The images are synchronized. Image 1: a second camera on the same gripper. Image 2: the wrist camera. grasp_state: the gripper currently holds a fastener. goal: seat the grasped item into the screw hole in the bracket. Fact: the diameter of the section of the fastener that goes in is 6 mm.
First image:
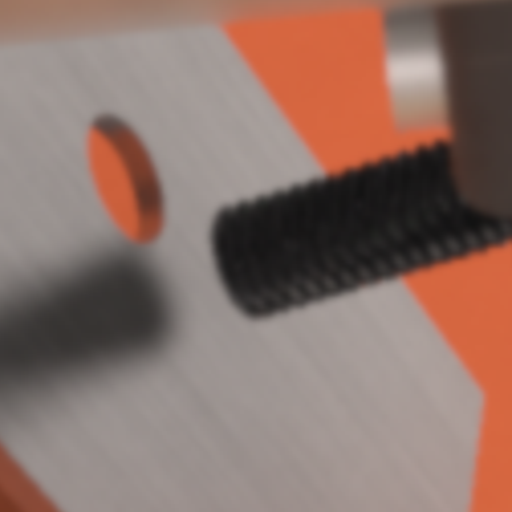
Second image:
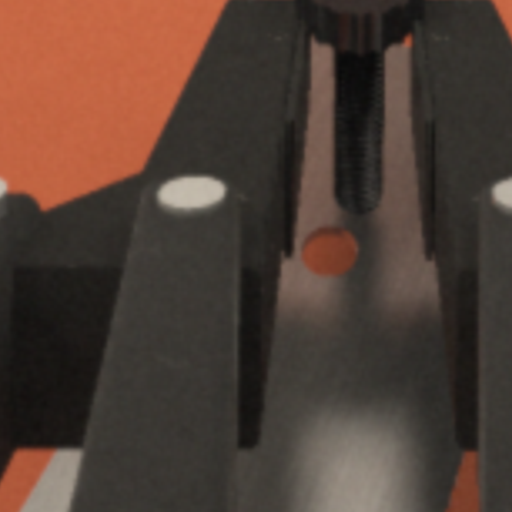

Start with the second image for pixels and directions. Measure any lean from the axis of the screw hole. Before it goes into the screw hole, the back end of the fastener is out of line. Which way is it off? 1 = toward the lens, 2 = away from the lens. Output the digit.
2
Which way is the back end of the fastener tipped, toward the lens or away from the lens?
Away from the lens
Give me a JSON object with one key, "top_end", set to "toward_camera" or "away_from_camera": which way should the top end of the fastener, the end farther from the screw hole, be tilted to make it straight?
{"top_end": "toward_camera"}
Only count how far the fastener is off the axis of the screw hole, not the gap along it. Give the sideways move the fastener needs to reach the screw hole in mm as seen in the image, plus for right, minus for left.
-3 mm
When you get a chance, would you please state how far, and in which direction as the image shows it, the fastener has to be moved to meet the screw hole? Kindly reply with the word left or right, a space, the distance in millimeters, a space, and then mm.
left 3 mm
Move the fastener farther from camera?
No
